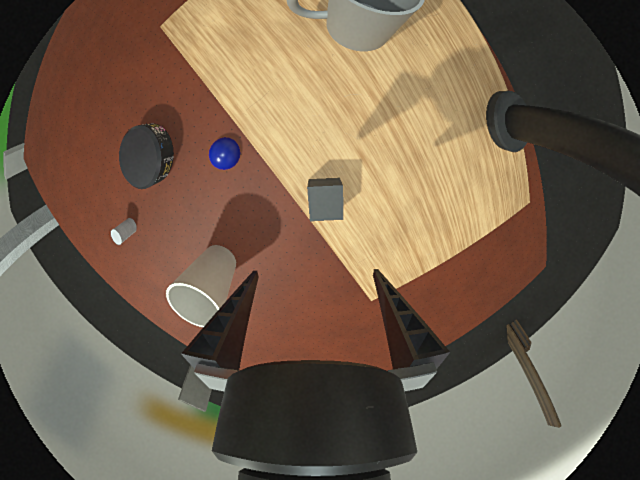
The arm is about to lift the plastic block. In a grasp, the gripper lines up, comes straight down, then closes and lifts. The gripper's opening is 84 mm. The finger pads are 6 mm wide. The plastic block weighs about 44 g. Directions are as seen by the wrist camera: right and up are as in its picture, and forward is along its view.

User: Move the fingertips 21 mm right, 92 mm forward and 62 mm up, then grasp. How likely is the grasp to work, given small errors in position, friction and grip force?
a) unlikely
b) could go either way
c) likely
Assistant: c

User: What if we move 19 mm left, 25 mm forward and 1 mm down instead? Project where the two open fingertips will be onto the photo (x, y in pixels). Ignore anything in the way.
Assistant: (245, 270) and (343, 269)

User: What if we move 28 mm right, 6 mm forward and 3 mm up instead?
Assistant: (297, 269) and (405, 265)

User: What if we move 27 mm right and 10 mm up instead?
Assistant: (294, 260) and (407, 257)

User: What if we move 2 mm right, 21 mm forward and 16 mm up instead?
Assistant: (267, 250) and (369, 249)
